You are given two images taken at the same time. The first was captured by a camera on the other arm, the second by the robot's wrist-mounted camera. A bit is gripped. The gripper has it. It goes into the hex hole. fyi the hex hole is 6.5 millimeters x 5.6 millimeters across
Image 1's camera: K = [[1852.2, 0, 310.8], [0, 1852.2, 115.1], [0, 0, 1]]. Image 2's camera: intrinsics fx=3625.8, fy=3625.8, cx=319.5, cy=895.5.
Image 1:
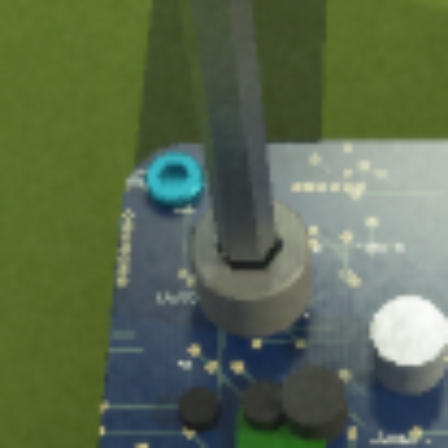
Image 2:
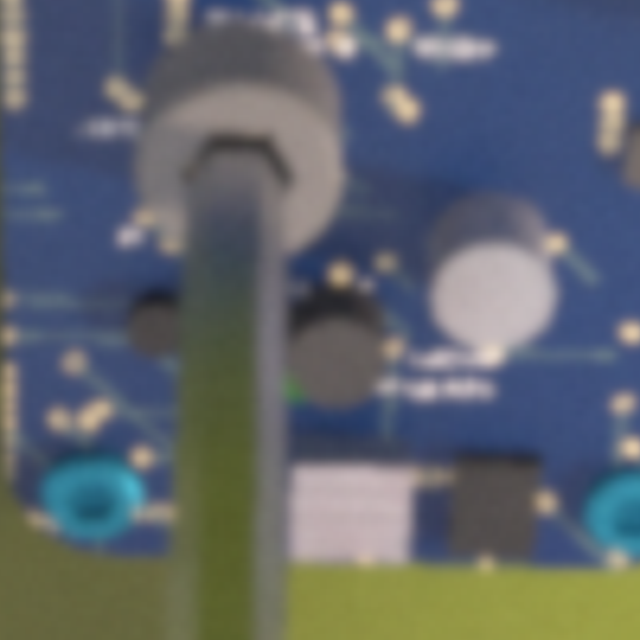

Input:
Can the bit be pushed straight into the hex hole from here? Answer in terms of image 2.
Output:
Yes. It's lined up and straight, so guide it straight in.
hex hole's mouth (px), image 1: [249, 244]
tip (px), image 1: [247, 240]
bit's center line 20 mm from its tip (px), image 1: [231, 124]
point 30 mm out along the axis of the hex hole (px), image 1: [224, 62]
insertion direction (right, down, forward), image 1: [0.04, 0.57, 0.82]
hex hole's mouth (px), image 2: [238, 177]
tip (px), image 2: [236, 189]
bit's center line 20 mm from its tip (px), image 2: [231, 375]
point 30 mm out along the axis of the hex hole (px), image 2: [231, 464]
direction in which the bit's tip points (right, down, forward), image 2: [-0.01, -0.65, 0.76]
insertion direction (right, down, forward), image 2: [-0.01, -0.65, 0.76]
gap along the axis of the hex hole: 1 mm
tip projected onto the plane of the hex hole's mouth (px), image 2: [236, 181]
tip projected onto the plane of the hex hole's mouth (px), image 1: [247, 246]

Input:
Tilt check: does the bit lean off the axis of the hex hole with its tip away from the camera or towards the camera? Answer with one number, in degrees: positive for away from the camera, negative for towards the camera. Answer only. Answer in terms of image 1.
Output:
0
